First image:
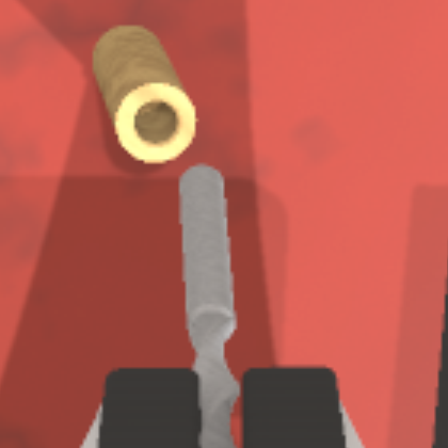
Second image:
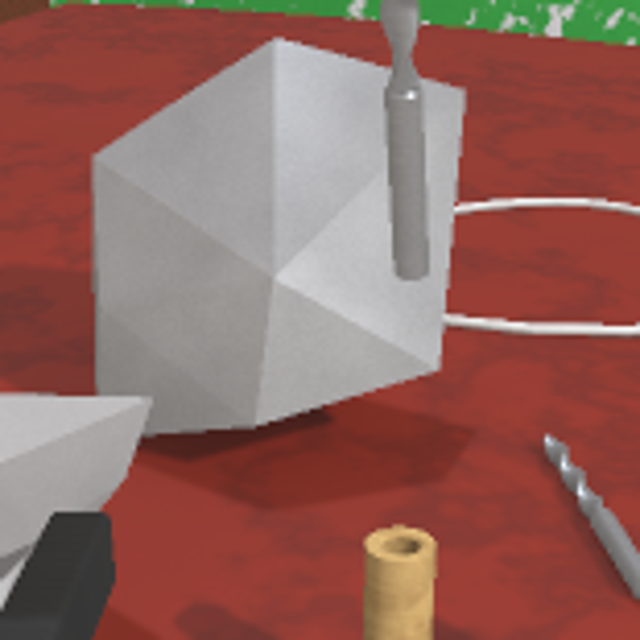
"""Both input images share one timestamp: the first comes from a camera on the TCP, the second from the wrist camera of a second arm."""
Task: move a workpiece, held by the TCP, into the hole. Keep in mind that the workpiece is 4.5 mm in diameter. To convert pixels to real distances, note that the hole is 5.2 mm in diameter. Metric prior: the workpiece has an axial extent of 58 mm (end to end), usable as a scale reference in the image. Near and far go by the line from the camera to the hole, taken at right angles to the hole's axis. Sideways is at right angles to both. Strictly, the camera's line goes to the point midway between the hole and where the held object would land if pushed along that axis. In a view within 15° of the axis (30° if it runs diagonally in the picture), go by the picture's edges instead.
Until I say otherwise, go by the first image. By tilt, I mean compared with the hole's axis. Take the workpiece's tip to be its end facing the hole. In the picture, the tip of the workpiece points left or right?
right
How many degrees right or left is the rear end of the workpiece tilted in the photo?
10.6° left.
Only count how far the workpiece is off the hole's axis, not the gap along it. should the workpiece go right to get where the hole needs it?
no
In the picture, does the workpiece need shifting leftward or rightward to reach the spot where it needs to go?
It needs shifting leftward.
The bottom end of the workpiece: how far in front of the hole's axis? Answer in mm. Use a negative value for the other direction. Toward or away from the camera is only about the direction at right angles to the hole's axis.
3.2
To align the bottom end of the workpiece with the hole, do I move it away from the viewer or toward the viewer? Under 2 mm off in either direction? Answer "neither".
Away
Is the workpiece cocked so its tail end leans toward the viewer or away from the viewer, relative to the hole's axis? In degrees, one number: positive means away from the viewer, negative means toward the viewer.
11.0
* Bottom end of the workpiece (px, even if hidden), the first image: (201, 181)
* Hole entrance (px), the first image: (156, 123)
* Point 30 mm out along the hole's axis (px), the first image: (188, 196)
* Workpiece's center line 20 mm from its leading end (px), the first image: (208, 289)
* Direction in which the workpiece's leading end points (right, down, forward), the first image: [-0.05, -0.60, 0.80]
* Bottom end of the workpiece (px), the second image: (411, 273)
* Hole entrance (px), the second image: (400, 544)
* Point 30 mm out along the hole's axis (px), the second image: (408, 335)
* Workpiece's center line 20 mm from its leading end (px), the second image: (405, 134)
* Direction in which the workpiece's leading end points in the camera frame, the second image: [0.04, 0.72, 0.69]
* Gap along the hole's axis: 37.1 mm
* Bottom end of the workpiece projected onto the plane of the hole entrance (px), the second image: (401, 530)
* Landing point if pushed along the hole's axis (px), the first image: (159, 92)
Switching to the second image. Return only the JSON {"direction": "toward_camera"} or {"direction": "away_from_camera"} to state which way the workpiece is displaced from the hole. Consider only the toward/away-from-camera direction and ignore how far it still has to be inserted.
{"direction": "away_from_camera"}
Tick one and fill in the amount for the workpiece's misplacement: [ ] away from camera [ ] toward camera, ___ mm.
Away from camera, 3.7 mm
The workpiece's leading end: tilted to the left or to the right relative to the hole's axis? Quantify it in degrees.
4.1 degrees right
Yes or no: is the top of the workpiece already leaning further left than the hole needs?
yes
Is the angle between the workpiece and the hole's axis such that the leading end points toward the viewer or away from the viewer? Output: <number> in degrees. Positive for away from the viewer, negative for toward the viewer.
14.7
